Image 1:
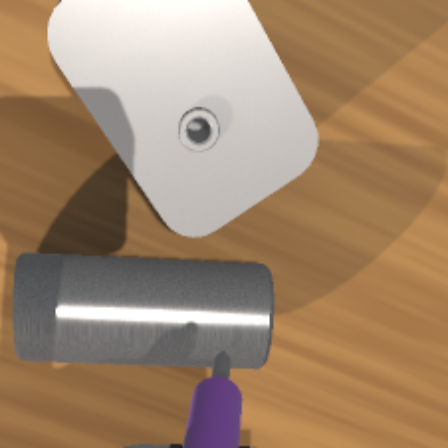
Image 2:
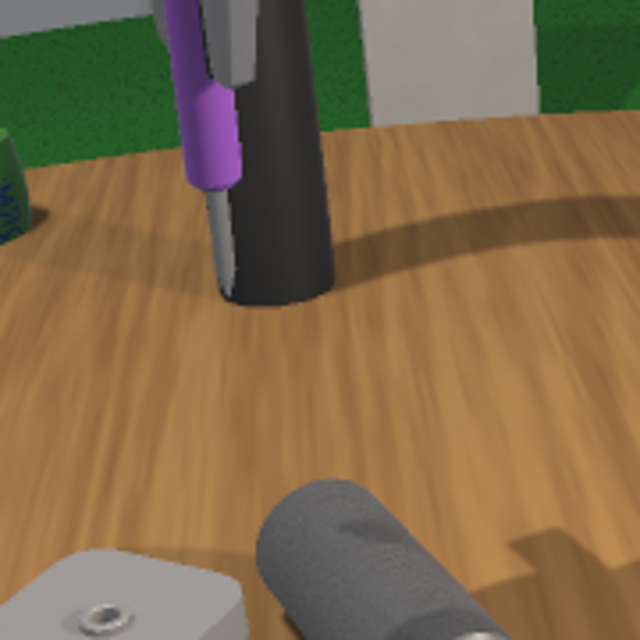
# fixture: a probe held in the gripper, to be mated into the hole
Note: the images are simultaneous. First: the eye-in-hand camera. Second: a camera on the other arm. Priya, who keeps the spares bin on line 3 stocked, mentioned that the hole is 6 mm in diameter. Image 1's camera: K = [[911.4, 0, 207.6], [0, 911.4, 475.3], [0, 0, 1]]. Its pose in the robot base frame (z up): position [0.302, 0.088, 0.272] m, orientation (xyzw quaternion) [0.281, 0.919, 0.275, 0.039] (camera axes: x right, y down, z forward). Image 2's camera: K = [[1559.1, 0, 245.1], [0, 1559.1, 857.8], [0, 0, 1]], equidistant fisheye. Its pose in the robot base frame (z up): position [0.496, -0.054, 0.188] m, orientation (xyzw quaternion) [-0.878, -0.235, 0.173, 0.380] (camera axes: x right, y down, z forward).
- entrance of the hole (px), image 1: x=199, y=130
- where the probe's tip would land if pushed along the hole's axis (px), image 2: x=265, y=557
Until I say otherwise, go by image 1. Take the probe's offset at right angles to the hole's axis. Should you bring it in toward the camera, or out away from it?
In toward the camera
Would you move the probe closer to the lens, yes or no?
Yes
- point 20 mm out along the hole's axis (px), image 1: x=205, y=148
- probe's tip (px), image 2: x=228, y=295
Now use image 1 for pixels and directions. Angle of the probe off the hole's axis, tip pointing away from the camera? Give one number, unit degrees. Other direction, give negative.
4
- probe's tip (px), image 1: x=223, y=351
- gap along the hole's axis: 57.5 mm
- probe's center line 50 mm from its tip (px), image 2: x=199, y=48
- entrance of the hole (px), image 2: x=104, y=614
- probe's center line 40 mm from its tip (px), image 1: x=212, y=433
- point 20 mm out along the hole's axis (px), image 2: x=86, y=526
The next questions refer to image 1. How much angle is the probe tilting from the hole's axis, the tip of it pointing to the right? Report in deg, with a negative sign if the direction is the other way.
8
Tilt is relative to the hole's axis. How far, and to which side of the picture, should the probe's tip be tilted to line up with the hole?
8° to the left
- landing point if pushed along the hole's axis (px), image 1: x=203, y=265
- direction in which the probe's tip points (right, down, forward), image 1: [0.07, -0.50, 0.86]
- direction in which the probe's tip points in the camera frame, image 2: [0.09, 0.64, 0.76]
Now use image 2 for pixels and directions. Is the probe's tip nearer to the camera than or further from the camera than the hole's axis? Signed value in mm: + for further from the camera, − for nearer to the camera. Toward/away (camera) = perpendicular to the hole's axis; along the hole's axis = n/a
11.4
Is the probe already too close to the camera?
No
